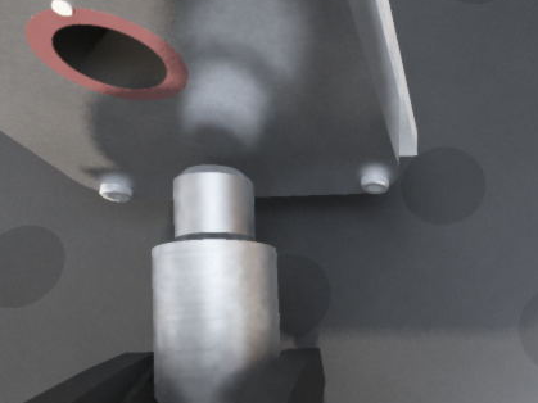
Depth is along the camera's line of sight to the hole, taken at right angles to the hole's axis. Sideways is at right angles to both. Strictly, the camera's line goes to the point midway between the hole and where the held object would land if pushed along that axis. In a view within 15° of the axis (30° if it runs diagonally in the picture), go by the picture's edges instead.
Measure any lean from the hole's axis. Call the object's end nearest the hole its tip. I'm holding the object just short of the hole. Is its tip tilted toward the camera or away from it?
Toward the camera.

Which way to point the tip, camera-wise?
Away from the camera.

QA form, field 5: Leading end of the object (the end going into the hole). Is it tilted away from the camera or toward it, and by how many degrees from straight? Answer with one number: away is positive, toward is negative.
-8°

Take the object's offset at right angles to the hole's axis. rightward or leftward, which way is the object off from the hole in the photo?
rightward

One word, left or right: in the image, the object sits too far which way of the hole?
right

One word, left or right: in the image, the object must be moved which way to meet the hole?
left

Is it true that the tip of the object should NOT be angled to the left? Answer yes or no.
yes

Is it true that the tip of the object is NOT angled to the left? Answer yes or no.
no

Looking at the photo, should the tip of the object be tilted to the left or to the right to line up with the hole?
To the right.

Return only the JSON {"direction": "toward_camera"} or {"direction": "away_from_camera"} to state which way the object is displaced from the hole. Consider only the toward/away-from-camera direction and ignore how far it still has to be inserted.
{"direction": "away_from_camera"}

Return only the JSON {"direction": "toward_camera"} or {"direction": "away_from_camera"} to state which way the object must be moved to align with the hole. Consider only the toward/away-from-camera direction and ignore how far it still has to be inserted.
{"direction": "toward_camera"}
